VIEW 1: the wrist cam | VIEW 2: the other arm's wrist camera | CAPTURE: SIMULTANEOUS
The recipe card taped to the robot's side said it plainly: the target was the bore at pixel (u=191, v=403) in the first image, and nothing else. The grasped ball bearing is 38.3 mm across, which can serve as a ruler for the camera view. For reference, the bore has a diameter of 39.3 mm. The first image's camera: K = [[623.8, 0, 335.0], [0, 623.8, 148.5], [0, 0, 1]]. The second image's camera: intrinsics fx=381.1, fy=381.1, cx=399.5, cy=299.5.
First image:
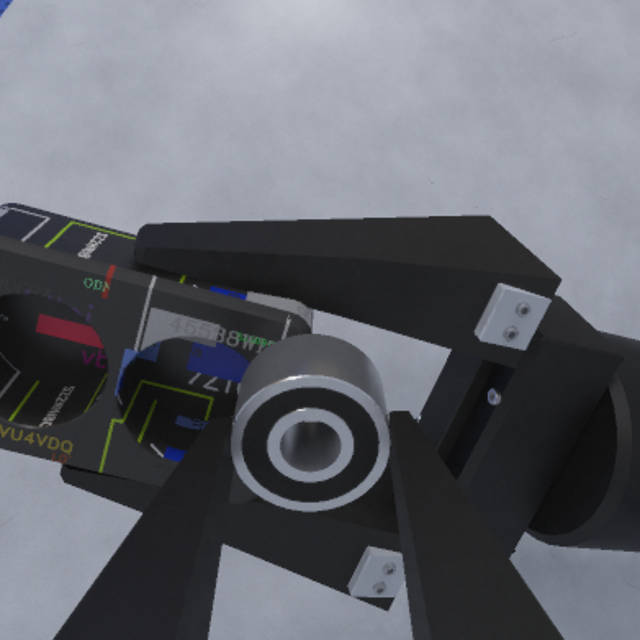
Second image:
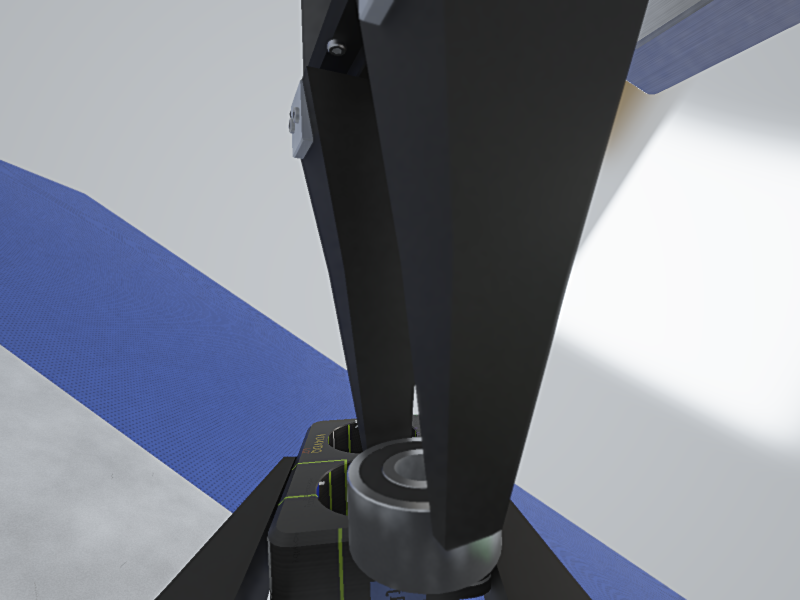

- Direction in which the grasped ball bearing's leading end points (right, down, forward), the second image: [0.02, 1.00, 0.03]
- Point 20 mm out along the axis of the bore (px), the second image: [374, 421]
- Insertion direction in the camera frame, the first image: [-0.01, -0.27, 0.96]
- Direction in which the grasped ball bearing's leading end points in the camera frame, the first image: [-0.02, -0.26, 0.97]
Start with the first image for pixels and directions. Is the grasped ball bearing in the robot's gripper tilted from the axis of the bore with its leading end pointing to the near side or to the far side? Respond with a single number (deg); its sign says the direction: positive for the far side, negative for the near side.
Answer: 0
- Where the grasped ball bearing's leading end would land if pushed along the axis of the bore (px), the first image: [311, 397]
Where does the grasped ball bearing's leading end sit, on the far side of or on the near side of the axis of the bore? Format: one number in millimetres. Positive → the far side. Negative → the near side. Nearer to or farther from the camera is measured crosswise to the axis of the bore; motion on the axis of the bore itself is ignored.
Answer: -7.7
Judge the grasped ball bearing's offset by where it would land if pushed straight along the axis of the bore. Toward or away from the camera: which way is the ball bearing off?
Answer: Toward the camera
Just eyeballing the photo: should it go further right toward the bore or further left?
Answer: It should go further left.
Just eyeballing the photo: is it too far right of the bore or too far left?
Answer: It's too far right.
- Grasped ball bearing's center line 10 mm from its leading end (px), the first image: [311, 424]
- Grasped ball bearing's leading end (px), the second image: [424, 534]
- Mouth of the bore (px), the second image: [376, 481]
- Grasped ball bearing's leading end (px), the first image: [311, 398]
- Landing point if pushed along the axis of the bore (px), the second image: [424, 535]
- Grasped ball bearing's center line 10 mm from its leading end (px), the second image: [423, 495]
